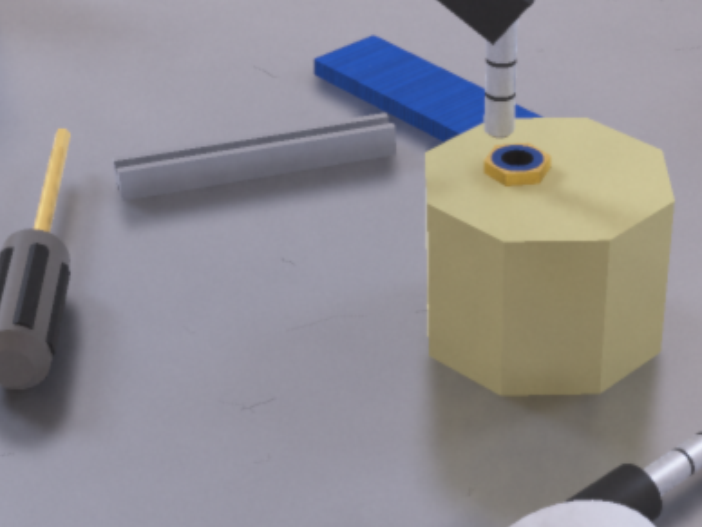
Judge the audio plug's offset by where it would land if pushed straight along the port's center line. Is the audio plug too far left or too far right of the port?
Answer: left
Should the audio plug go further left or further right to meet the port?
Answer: right
